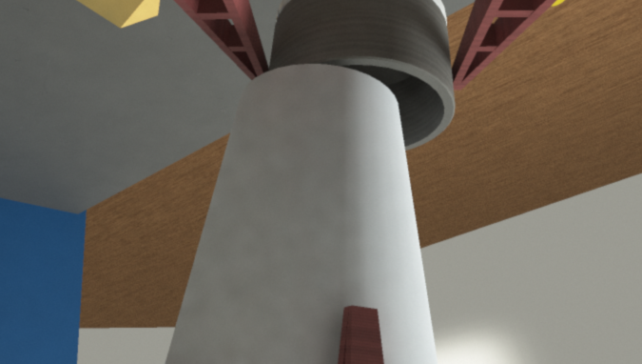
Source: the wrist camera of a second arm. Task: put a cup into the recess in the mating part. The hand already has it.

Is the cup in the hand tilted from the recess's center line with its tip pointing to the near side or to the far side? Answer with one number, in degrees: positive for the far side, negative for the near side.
-1

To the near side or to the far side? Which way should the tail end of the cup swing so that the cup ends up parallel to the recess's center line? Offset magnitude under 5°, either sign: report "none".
none

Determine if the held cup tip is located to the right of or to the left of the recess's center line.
Left

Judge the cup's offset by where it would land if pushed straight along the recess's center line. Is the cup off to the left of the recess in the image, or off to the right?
It's off to the left.

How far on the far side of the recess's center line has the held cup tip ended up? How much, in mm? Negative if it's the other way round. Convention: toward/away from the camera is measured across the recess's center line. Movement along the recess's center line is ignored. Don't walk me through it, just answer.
-5.7

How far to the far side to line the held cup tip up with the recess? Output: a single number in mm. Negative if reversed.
5.7

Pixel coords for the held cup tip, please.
(318, 111)

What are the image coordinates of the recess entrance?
(357, 116)

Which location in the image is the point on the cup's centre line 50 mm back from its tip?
(306, 311)

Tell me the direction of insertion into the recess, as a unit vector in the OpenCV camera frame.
[0.06, -0.88, 0.47]

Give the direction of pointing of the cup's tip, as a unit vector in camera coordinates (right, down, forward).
[0.06, -0.88, 0.46]

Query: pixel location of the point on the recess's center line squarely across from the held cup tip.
(357, 123)

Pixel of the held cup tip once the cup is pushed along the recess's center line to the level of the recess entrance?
(319, 103)
